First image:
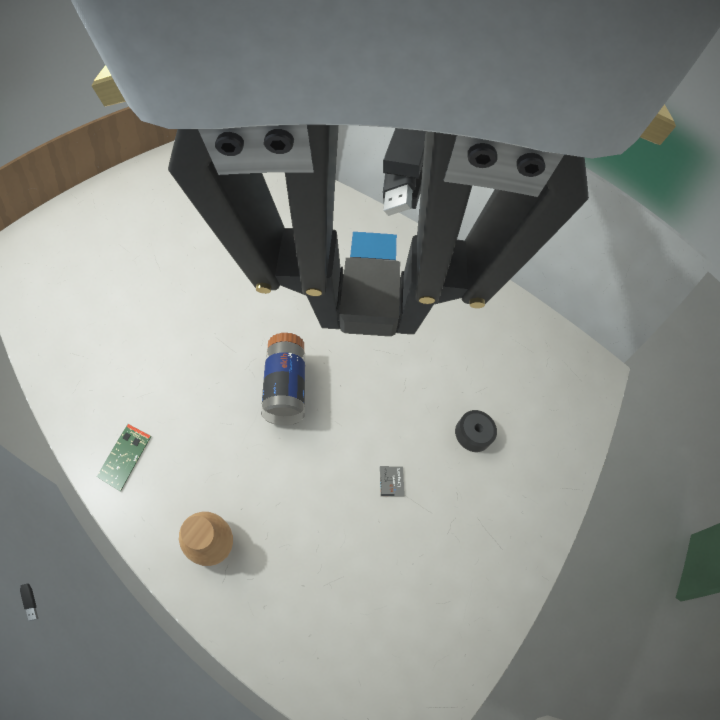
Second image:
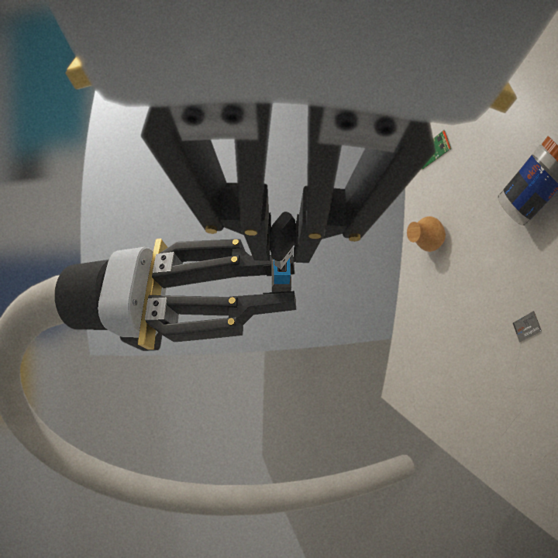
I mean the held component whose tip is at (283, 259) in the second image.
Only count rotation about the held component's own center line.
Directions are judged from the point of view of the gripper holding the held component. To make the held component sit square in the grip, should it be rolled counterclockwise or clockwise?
Counterclockwise
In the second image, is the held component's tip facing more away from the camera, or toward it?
Away
